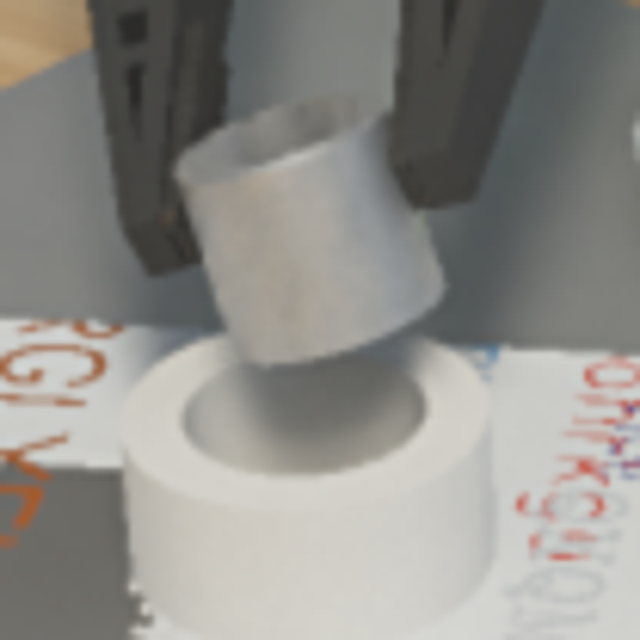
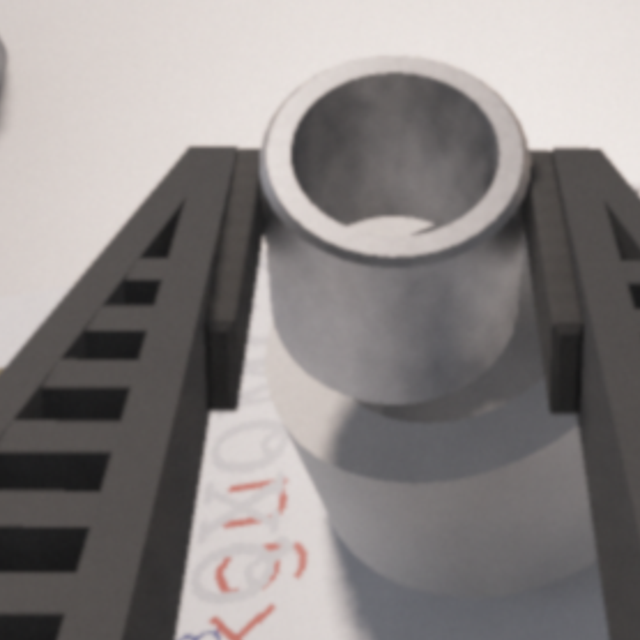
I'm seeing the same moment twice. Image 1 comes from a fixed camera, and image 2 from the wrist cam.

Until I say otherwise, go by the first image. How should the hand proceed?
Swing the held spacer's upper end 14° right and 12° toward the camera, pivoting on its leading end. Move the held spacer 3.8 mm left and 3.4 mm toward the camera. Then push it straight in.
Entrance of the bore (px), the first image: (304, 412)
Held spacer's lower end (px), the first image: (339, 317)
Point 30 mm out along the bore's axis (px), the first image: (284, 120)
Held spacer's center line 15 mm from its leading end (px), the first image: (289, 166)
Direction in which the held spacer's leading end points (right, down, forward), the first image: [0.30, 0.89, 0.34]
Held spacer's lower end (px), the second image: (394, 294)
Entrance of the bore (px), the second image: (454, 314)
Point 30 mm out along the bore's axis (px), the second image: (349, 49)
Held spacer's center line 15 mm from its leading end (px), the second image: (394, 178)
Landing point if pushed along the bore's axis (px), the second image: (420, 357)
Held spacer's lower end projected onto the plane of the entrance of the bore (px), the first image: (344, 391)
